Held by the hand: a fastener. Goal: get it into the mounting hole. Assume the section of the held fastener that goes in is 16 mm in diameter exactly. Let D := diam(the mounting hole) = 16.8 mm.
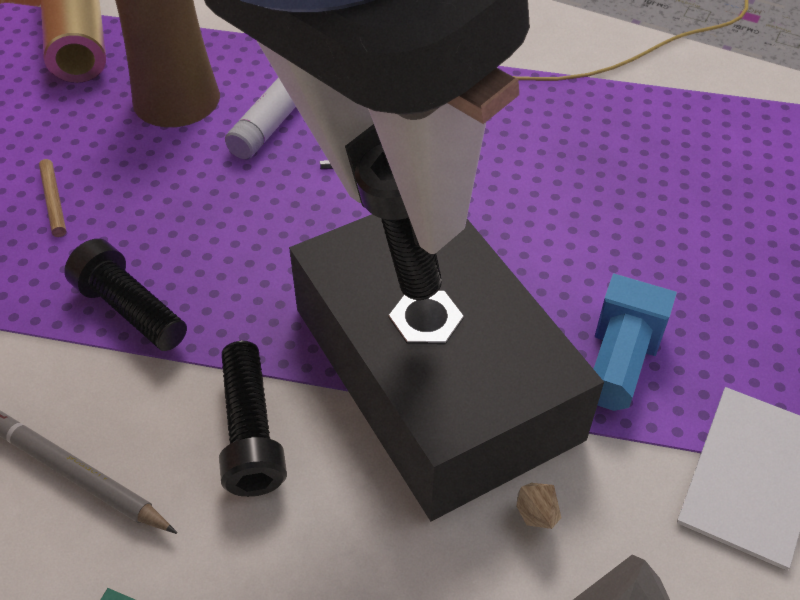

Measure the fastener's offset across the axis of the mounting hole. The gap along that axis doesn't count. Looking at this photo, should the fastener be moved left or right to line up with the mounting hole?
It should be moved right.
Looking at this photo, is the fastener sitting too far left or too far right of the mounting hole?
It's sitting too far left.
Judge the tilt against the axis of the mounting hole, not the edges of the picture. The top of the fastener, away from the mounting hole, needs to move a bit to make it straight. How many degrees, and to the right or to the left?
9.4° to the right
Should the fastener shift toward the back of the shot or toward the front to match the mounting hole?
Toward the back
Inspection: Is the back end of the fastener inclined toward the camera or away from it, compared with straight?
The back end is inclined 2.6° toward the camera.
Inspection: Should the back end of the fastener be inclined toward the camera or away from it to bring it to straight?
The back end should be inclined 2.6° away from the camera.
